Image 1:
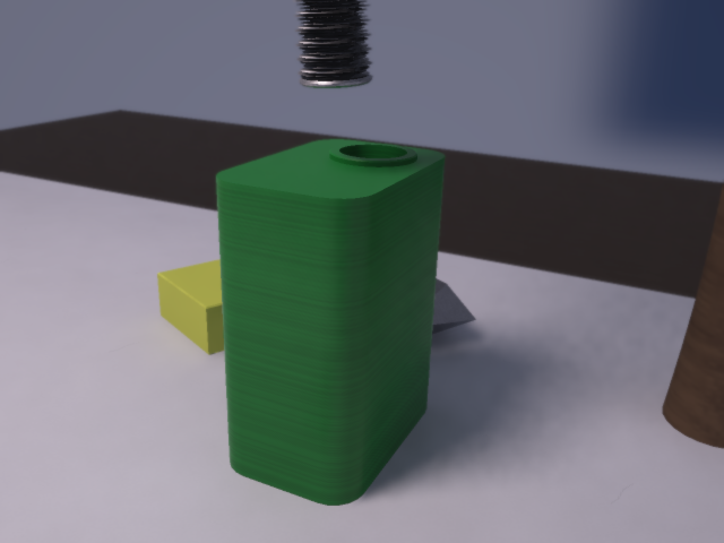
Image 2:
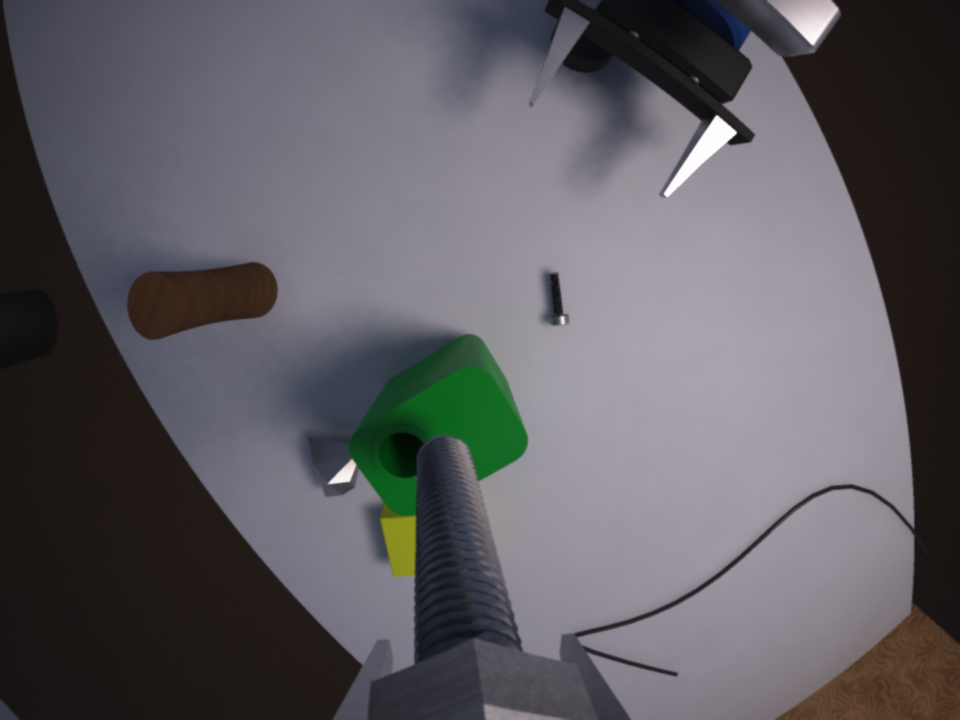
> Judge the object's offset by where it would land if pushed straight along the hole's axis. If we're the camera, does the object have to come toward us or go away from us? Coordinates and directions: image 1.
away from us
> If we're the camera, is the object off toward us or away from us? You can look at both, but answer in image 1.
toward us
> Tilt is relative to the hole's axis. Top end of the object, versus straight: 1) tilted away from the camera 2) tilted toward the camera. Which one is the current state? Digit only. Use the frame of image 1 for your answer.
2
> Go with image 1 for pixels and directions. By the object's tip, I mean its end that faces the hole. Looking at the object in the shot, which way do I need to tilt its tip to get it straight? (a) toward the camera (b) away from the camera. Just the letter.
a
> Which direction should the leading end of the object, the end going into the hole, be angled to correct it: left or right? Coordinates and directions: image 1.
left
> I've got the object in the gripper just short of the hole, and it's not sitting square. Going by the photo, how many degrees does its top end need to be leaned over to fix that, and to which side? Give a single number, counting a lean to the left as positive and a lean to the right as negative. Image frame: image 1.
-3.9°
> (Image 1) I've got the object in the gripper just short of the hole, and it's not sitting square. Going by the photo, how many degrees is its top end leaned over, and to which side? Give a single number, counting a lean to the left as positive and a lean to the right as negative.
3.9°
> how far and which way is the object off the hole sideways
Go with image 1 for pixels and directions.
10.9 mm left
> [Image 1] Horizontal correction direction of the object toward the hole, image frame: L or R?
R
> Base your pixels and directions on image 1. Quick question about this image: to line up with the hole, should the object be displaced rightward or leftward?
It should be displaced rightward.
